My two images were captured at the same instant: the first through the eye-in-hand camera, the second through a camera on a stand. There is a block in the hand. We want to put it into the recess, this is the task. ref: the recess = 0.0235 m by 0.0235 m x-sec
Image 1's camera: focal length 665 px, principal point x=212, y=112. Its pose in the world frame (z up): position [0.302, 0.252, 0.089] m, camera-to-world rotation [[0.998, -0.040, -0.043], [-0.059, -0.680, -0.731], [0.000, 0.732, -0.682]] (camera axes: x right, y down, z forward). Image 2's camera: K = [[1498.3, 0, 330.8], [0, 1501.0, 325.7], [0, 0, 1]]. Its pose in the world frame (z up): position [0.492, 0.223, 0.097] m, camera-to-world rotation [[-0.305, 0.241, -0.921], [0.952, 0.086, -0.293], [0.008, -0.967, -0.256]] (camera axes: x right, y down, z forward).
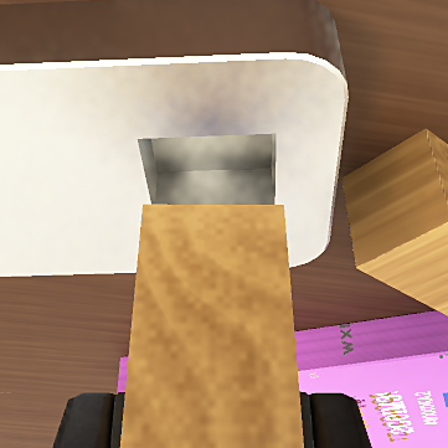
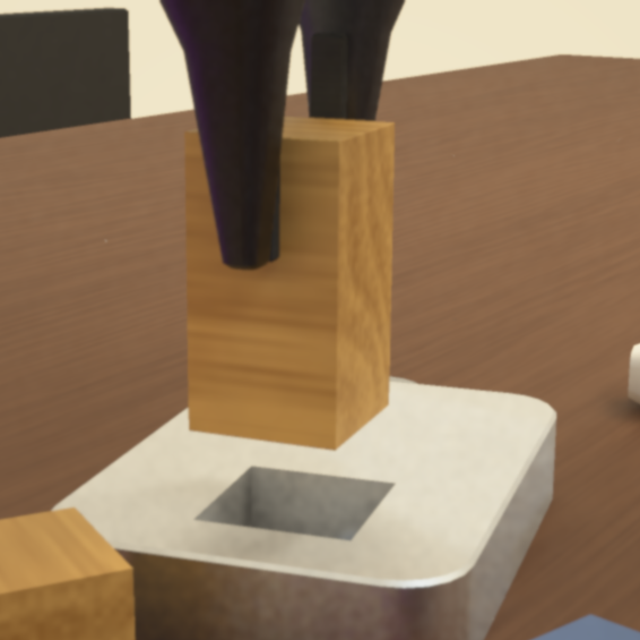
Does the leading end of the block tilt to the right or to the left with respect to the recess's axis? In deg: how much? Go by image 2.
0°

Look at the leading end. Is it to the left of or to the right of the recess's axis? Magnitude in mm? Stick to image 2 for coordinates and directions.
left, 0.9 mm

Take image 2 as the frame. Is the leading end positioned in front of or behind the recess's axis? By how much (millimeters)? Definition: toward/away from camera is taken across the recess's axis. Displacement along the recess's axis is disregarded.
in front, 0.1 mm

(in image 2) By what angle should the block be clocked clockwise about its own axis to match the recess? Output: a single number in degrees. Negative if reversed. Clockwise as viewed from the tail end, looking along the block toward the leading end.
-3

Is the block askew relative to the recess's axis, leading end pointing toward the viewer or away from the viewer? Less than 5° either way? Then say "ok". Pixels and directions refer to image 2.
ok

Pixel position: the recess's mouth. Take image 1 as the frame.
x=210, y=178

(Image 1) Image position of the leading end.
x=213, y=242

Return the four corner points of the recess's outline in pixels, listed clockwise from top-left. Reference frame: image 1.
x=137, y=138, x=276, y=133, x=274, y=213, x=154, y=217

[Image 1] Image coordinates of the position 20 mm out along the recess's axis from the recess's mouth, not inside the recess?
x=210, y=277

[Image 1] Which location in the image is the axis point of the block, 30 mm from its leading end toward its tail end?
x=212, y=429

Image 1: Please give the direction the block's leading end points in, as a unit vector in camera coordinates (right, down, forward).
[0.01, -0.73, 0.68]

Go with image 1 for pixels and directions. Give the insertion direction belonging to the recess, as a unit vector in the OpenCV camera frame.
[0.00, -0.73, 0.68]

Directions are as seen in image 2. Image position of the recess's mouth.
x=297, y=500

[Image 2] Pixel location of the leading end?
x=291, y=417

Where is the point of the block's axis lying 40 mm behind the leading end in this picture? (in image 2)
x=292, y=142

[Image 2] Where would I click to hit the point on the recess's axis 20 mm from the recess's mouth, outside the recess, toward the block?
x=298, y=370

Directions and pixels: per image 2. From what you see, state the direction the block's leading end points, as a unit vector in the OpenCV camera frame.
[-0.01, 0.97, 0.25]

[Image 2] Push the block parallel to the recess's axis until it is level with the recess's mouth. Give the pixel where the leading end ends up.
x=291, y=501

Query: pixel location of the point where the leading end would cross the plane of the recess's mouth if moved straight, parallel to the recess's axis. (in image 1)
x=213, y=181
